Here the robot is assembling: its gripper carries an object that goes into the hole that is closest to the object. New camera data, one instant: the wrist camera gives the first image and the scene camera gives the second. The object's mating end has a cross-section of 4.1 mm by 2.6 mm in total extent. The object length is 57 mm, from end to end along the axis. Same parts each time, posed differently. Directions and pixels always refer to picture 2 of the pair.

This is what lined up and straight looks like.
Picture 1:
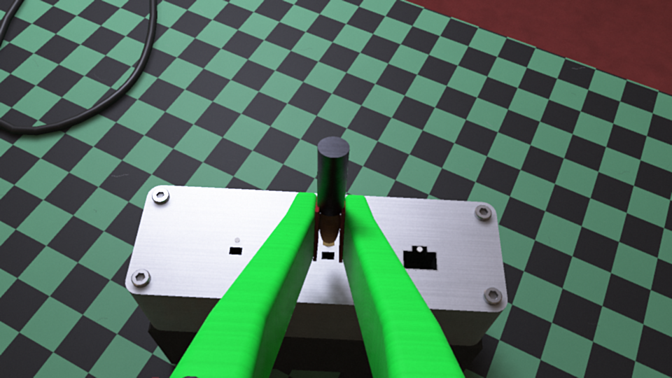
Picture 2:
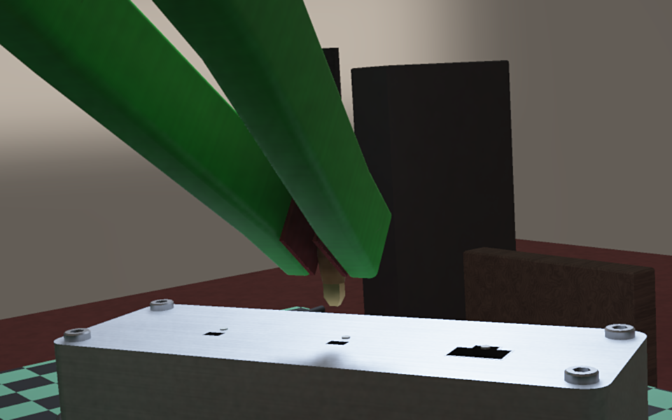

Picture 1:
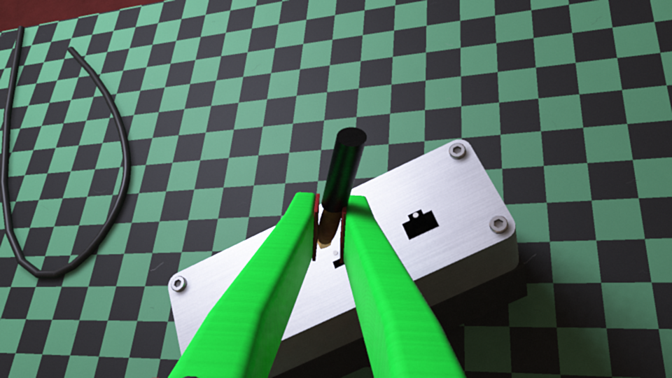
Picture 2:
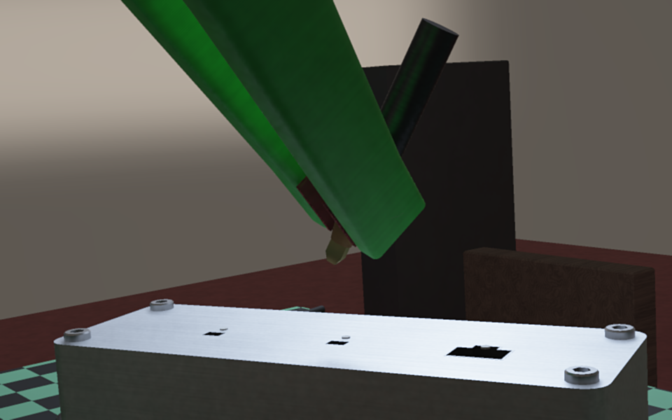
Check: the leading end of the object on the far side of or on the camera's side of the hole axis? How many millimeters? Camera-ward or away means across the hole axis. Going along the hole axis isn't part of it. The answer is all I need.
0.1 mm to the camera's side

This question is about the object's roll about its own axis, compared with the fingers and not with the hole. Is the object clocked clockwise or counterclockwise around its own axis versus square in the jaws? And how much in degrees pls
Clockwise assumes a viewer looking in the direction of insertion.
24° counterclockwise

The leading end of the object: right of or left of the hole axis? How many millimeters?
0.2 mm left

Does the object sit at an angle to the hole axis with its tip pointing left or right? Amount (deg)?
26° left
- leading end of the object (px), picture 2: (331, 262)
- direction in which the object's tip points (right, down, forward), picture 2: [-0.40, 0.87, 0.30]
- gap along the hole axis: 18.5 mm

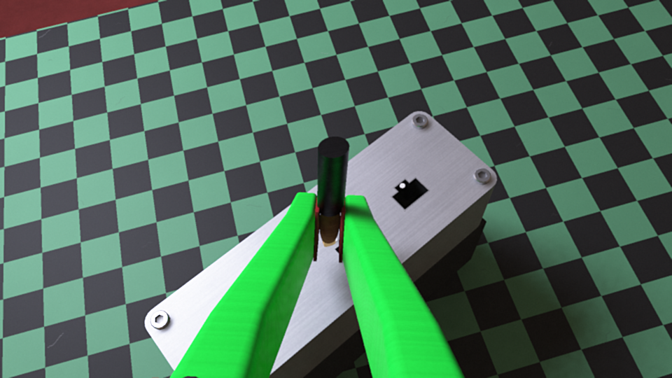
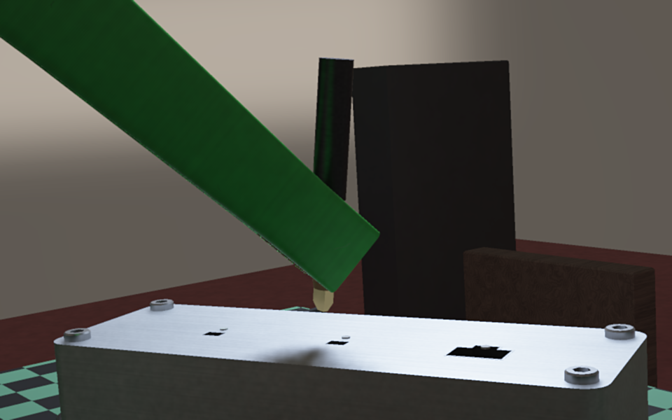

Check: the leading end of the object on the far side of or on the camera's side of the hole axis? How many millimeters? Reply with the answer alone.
3.7 mm to the far side

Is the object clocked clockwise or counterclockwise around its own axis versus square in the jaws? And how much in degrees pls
20° counterclockwise

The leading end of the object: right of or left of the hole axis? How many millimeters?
2.9 mm left

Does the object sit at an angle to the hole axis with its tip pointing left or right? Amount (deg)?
6° left
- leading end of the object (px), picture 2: (322, 310)
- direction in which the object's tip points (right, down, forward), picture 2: [-0.06, 0.98, 0.17]
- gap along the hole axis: 6.8 mm

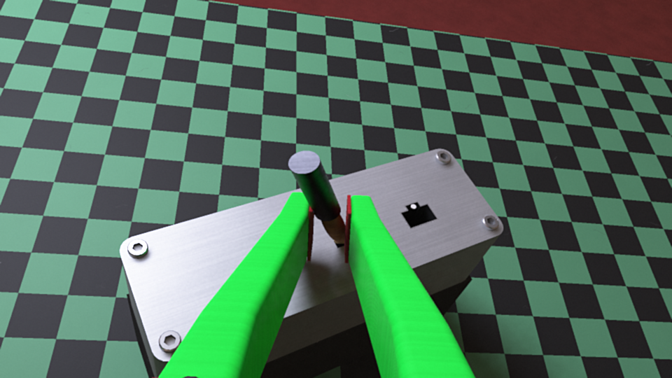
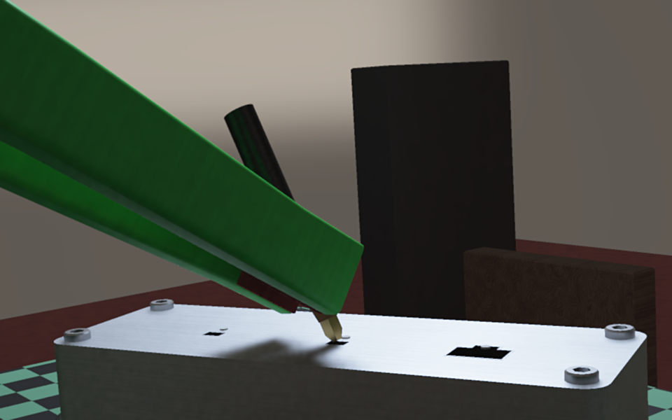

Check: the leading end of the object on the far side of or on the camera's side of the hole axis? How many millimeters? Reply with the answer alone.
0.2 mm to the camera's side

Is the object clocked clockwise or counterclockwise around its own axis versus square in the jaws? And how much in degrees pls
1° counterclockwise

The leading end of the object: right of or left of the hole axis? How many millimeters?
0.1 mm right

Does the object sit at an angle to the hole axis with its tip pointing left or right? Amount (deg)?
20° right
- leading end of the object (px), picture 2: (337, 340)
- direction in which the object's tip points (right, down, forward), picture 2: [0.40, 0.91, -0.09]
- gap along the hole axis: 0.6 mm

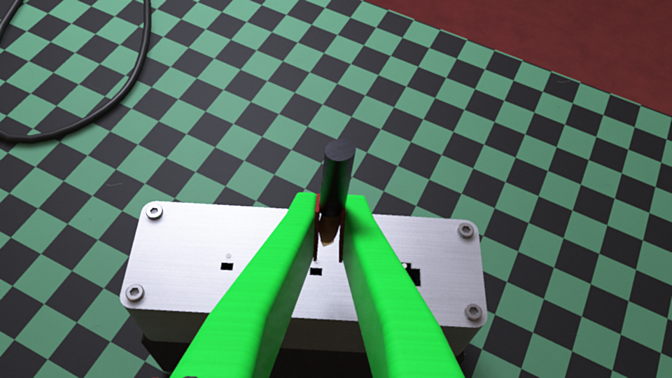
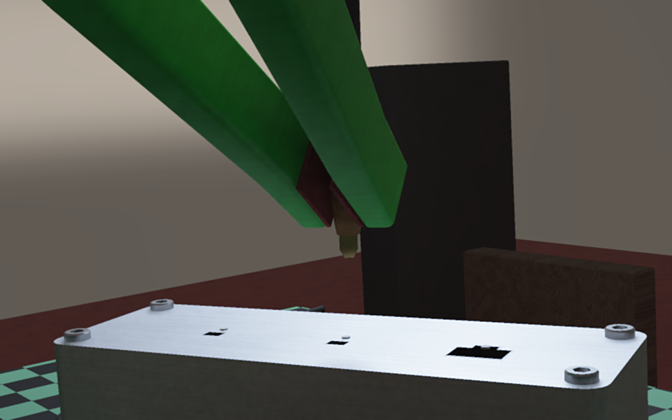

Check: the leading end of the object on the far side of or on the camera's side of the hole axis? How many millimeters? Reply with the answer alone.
0.3 mm to the far side

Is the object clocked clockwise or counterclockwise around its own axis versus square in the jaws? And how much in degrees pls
27° counterclockwise

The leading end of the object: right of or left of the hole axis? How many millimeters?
3.8 mm right

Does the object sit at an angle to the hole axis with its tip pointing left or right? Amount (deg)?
1° left
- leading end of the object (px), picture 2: (349, 257)
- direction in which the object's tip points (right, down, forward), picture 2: [0.04, 0.99, 0.14]
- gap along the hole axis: 19.3 mm

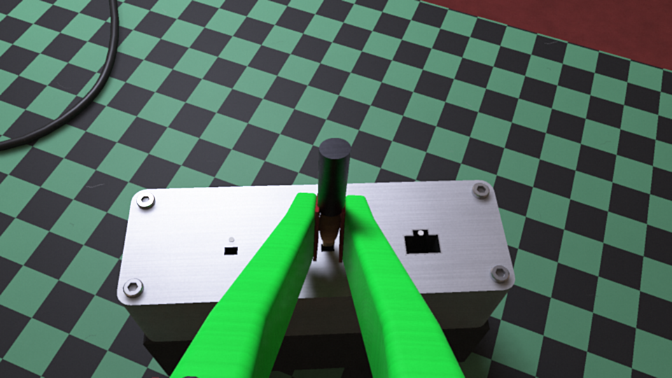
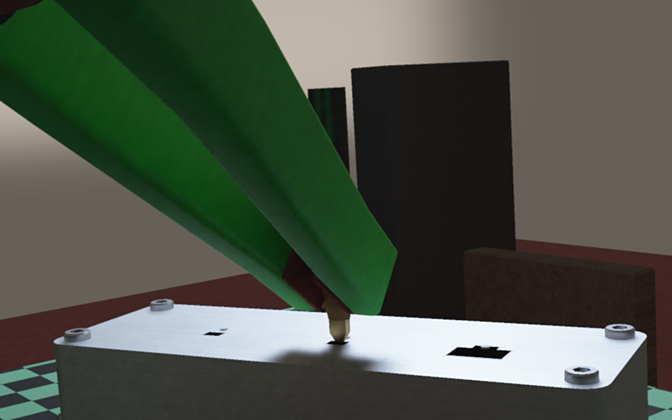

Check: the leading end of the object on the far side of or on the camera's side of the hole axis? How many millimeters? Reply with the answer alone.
0.9 mm to the far side

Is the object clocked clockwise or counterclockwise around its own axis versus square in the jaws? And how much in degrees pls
9° counterclockwise

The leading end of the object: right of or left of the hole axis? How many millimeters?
0.7 mm right

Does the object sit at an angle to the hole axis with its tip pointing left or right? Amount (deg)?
0°
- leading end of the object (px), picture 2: (340, 341)
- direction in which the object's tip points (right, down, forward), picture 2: [0.05, 0.99, 0.13]
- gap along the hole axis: 0.2 mm
